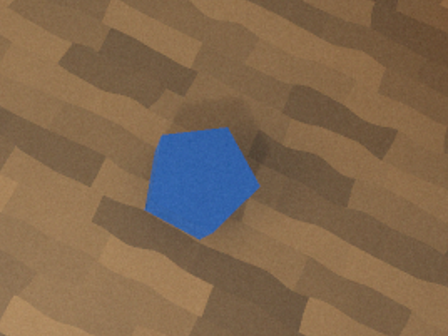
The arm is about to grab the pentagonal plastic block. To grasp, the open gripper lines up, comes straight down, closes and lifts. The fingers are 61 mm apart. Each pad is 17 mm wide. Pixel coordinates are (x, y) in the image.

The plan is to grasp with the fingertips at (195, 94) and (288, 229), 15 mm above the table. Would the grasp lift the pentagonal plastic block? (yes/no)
yes
